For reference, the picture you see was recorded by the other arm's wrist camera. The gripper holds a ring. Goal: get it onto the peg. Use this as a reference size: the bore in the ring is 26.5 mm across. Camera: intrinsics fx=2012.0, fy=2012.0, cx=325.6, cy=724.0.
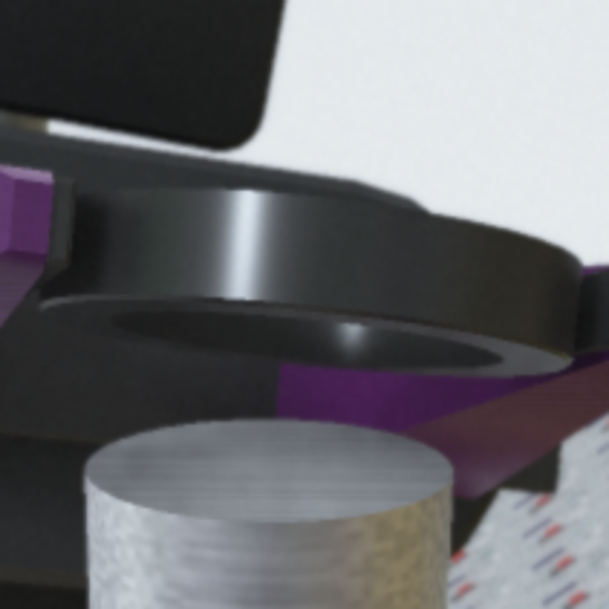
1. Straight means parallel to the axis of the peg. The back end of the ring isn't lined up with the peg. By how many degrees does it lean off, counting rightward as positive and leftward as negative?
+5.2°
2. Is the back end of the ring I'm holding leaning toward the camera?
No.
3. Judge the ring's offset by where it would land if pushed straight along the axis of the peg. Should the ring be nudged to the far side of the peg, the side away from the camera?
No
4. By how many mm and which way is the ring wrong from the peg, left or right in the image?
2.4 mm right
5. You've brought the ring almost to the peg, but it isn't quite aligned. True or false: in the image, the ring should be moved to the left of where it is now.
True
